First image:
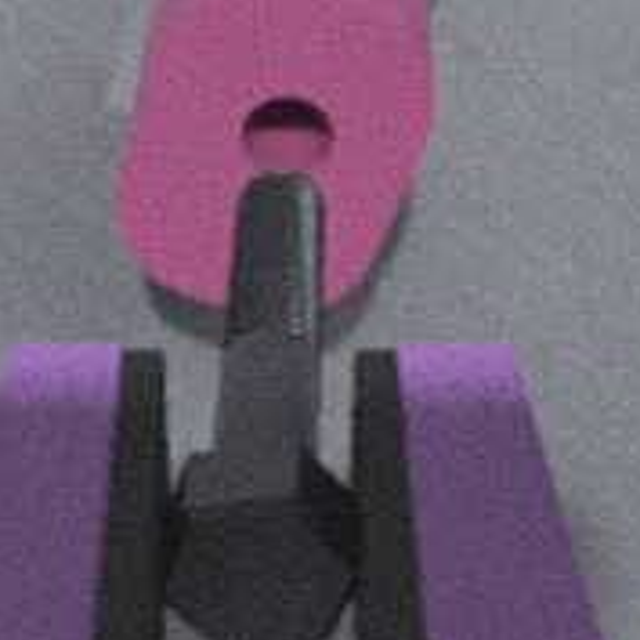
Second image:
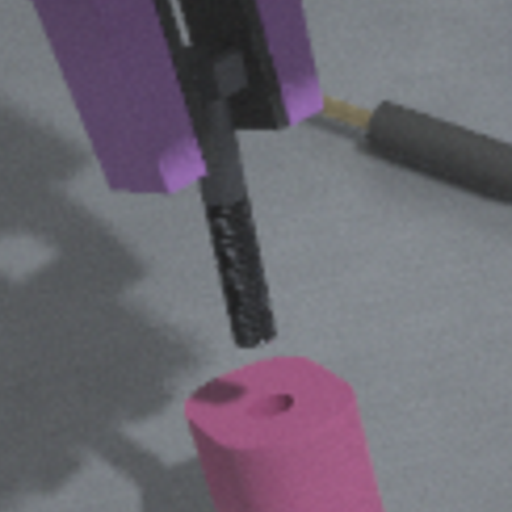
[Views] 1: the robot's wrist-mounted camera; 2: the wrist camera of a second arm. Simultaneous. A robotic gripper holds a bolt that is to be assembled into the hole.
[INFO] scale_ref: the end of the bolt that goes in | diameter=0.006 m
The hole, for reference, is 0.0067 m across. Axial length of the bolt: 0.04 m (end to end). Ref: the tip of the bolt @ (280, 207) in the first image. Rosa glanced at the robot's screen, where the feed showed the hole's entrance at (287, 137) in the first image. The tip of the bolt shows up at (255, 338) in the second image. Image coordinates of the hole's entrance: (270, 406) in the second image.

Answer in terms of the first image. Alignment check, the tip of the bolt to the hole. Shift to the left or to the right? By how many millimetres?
0 mm
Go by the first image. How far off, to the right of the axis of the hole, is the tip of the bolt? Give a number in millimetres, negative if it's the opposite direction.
0
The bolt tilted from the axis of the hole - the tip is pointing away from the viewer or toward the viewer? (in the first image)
away
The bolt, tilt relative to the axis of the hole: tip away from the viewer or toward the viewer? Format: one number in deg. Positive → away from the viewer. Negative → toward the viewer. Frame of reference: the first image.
+5.4
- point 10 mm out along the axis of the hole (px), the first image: (282, 213)
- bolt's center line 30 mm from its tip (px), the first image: (264, 468)
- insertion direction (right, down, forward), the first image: [0.05, -0.64, 0.77]
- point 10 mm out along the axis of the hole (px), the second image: (251, 340)
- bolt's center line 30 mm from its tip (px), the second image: (210, 125)
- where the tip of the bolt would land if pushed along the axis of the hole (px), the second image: (274, 406)
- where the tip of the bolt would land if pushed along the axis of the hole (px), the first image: (285, 128)
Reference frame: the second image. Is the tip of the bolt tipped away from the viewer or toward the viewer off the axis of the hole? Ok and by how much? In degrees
away, 4.6 degrees
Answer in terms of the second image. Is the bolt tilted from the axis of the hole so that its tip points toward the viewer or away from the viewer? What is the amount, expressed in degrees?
away, 4.6 degrees
